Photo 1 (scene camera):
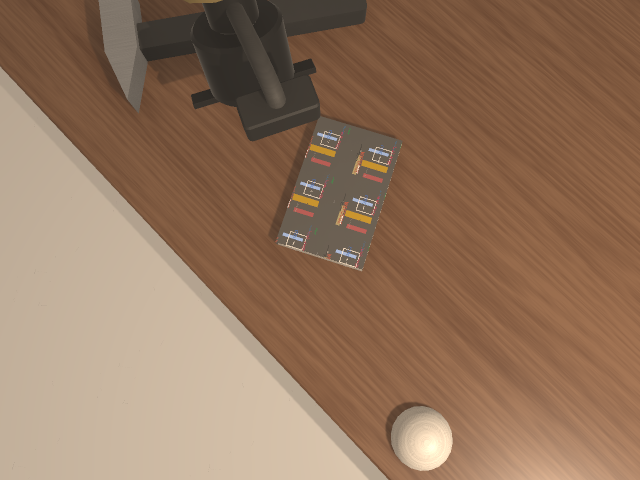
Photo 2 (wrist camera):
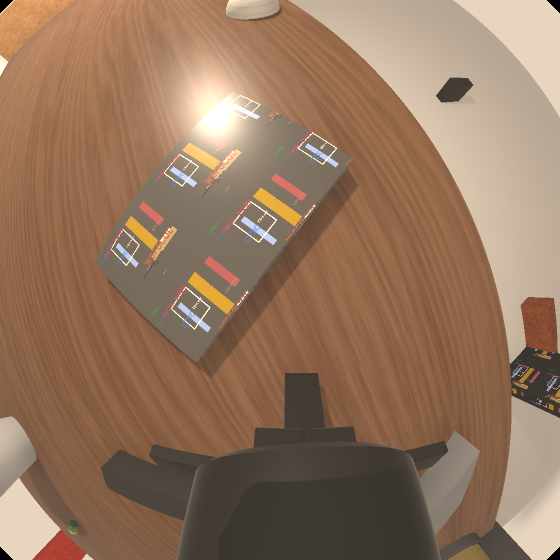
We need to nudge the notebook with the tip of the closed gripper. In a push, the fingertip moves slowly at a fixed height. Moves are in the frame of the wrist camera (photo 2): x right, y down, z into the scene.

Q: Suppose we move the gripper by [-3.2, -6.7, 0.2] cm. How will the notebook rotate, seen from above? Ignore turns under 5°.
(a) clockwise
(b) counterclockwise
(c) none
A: c

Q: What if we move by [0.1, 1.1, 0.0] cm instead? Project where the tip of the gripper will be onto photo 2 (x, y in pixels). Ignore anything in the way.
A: [301, 401]

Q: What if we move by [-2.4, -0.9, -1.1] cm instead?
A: [249, 375]
